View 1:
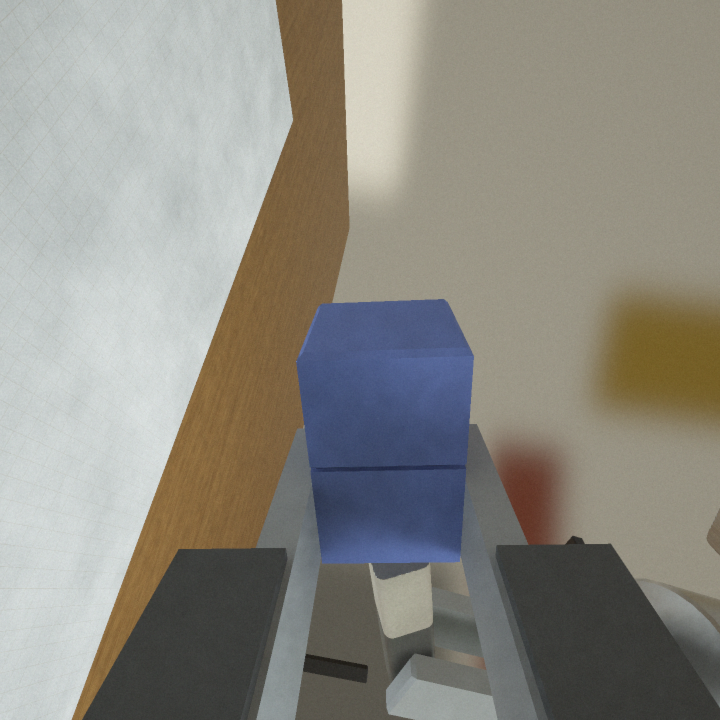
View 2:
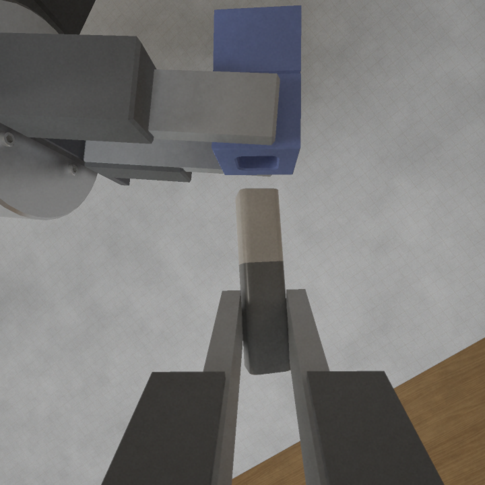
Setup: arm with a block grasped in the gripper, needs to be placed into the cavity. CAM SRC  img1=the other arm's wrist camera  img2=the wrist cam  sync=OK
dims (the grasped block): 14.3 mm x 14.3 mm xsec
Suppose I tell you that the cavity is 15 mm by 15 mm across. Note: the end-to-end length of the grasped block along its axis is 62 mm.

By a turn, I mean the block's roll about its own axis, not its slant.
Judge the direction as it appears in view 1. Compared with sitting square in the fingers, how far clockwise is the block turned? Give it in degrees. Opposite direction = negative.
-14
